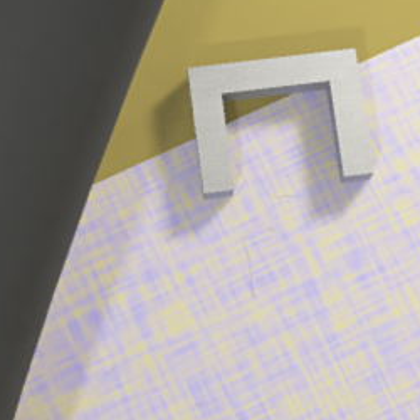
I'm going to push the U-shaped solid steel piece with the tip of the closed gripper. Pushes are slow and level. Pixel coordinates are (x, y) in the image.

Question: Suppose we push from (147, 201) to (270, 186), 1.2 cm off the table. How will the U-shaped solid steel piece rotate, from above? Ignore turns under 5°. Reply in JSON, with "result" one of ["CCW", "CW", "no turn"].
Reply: {"result": "CCW"}
